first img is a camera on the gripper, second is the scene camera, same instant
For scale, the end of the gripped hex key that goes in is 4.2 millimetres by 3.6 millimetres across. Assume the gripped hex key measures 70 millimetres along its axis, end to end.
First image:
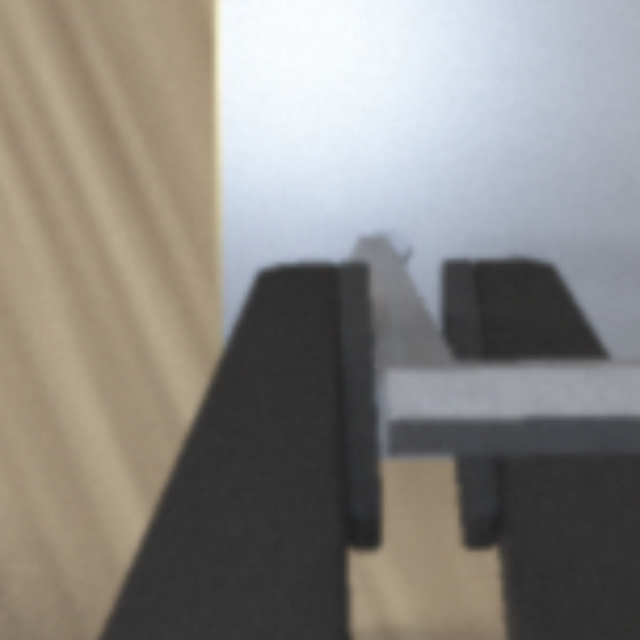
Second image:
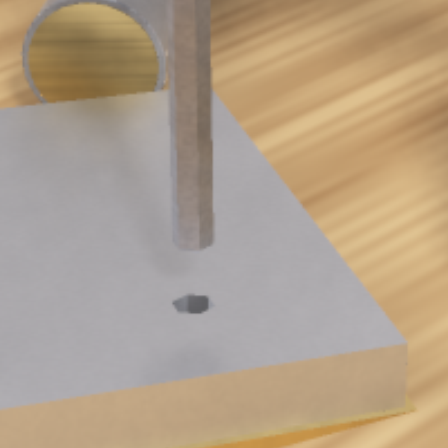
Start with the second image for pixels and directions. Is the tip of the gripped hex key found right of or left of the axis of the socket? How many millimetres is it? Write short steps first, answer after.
Tip at (193, 243), socket at (193, 304)
Gap along the axis ≈ 7.5 mm
Pushed straight in, it lands at (192, 311)
Its miss has a component of 0.9 px left
Scale that way ≈ 10.07 px/mm
Offset = 0.9 / 10.07 = 0.1 mm
So: Left, 0.1 mm
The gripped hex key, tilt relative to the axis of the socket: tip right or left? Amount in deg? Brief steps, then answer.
Tip at (193, 243)
20 mm back along its center line: (189, 57)
If it were straight, that would be at (194, 56)
The difference has a component of 5.3 px left
At about 10.49 px/mm, that's 5.3 / 10.49 = 0.5 mm
Its rear end leans asin(0.5 / 20) = 1° that way, so its tip points right
So: Right, 1°
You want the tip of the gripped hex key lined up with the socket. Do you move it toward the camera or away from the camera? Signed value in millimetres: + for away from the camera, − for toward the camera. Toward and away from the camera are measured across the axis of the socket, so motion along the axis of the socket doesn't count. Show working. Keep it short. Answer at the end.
Tip at (193, 243), socket at (193, 304)
Gap along the axis ≈ 7.5 mm
Pushed straight in, it lands at (192, 311)
Its miss has a component of 7.6 px toward the camera
Scale that way ≈ 4.71 px/mm
Offset = 7.6 / 4.71 = 1.6 mm
So: 1.6
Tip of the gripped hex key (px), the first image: (373, 256)
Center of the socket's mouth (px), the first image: (387, 251)
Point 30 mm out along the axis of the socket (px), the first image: (409, 305)
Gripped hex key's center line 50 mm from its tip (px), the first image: (410, 348)
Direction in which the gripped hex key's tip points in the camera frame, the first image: [0.04, 0.07, 1.00]
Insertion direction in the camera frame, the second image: [-0.06, 0.95, 0.31]
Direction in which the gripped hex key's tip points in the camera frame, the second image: [-0.03, 0.95, 0.32]
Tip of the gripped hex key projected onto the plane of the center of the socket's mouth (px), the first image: (370, 245)
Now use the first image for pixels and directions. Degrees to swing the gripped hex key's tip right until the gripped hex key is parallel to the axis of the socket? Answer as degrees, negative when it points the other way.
0
